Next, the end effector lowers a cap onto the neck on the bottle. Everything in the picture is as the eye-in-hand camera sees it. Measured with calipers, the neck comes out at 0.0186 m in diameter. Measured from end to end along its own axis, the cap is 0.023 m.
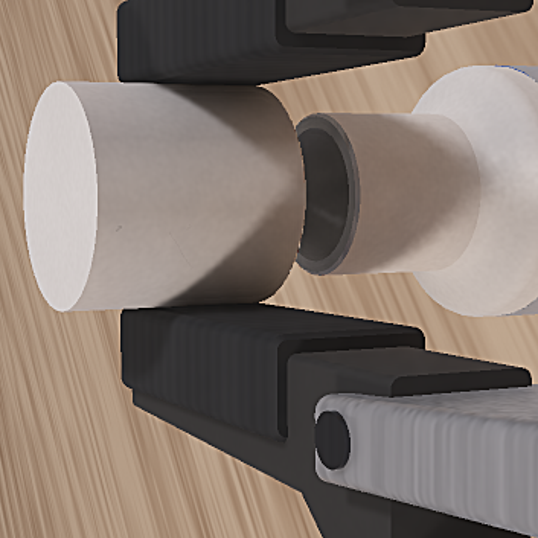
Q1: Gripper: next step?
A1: It's lined up and straight, so guide it straight on.
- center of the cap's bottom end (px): (253, 194)
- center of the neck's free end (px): (313, 194)
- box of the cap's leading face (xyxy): [207, 86, 307, 302]
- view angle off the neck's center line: 60°
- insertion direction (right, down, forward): [0.93, -0.04, 0.37]
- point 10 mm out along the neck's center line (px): (235, 196)
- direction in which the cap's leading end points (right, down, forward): [0.93, -0.03, 0.36]
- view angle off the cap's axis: 63°
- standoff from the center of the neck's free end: 8 mm
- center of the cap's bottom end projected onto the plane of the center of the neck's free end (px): (314, 193)
